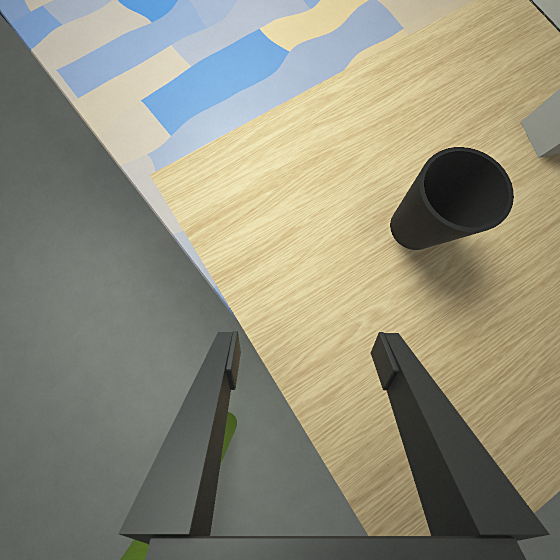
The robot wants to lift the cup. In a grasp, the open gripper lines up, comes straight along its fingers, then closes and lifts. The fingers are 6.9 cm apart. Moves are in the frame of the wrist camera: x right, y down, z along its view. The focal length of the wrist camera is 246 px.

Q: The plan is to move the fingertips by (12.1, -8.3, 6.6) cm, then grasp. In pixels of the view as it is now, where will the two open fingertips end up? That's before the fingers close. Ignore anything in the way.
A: (409, 213) and (497, 214)

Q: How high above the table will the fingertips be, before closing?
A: 5.5 cm

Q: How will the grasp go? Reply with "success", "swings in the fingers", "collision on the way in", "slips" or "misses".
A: success

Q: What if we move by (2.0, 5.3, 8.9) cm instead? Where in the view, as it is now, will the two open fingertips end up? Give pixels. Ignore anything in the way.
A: (278, 376) and (357, 376)

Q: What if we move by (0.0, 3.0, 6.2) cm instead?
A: (252, 360) and (343, 361)

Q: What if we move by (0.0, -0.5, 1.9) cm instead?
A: (244, 325) and (362, 326)

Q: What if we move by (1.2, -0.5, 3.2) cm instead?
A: (266, 320) and (373, 321)
